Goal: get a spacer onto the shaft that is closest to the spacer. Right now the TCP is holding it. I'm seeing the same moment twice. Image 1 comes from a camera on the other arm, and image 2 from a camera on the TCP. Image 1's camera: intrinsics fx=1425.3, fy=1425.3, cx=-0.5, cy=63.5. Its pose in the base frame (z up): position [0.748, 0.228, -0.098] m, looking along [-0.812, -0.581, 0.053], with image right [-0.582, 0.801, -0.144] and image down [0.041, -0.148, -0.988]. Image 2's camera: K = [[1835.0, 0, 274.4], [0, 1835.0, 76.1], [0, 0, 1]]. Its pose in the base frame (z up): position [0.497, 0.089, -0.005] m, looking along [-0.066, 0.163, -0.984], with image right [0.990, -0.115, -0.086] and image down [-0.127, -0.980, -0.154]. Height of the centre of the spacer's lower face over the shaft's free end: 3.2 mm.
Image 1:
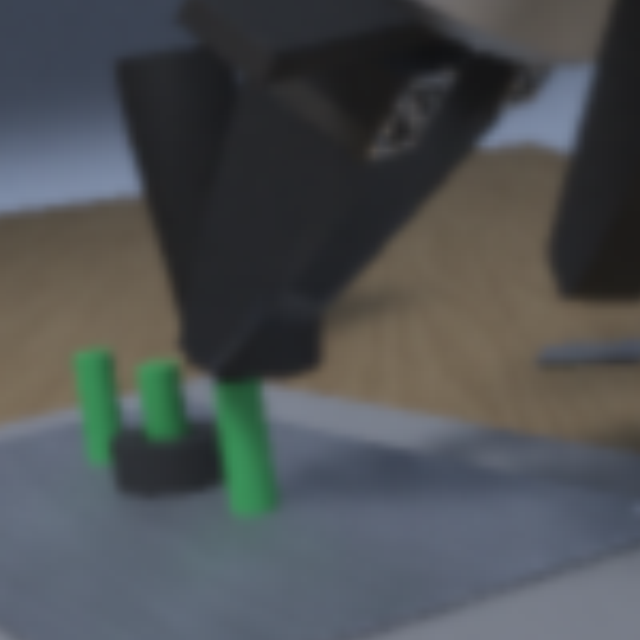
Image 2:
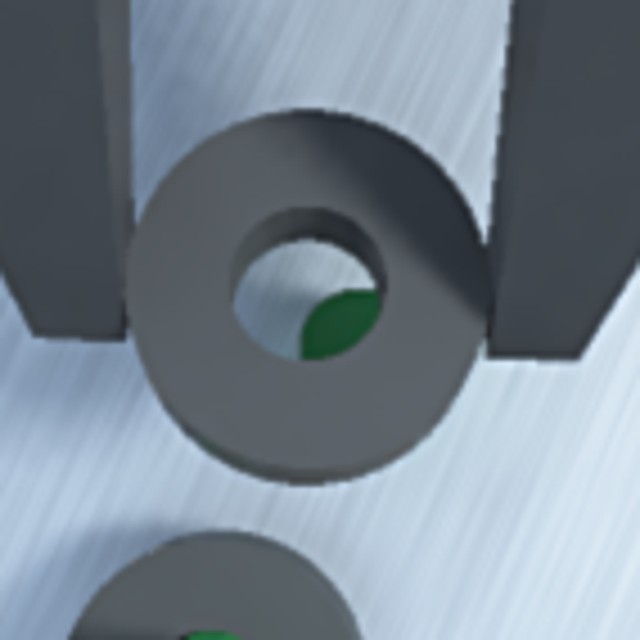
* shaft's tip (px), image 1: [236, 379]
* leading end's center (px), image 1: [255, 359]
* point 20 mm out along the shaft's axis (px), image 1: [220, 280]
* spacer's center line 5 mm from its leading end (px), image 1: [254, 335]
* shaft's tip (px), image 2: [359, 348]
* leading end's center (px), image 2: [306, 313]
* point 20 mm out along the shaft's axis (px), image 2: [347, 345]
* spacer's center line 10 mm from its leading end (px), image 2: [307, 283]
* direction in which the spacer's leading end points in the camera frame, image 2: [0.01, 0.34, 0.94]
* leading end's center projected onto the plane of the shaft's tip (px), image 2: [309, 314]
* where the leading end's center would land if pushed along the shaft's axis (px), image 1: [257, 375]
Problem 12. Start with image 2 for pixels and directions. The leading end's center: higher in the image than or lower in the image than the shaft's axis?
higher
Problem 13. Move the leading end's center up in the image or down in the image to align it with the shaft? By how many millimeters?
down, 2.7 mm
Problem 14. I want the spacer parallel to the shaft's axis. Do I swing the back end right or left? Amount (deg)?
left, 4 degrees
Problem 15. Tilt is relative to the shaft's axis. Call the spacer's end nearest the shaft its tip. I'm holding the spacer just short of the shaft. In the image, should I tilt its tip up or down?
Up
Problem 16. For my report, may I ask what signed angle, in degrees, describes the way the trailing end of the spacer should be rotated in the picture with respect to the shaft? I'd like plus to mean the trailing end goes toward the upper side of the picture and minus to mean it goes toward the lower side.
-11°
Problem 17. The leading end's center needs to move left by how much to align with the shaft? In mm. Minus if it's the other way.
-3.9
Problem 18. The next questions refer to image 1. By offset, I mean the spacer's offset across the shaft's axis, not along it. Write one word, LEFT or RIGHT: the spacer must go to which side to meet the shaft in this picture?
LEFT
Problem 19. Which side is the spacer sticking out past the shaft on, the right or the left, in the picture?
right
